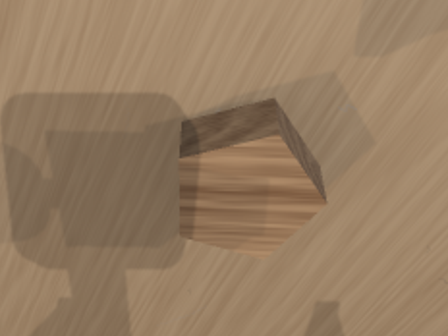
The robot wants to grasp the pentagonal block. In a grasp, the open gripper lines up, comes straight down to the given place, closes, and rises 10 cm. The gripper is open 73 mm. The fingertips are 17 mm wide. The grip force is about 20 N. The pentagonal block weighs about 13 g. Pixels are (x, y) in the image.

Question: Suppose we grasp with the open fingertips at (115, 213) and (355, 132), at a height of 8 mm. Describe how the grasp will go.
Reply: It's held firmly, and lifts cleanly.
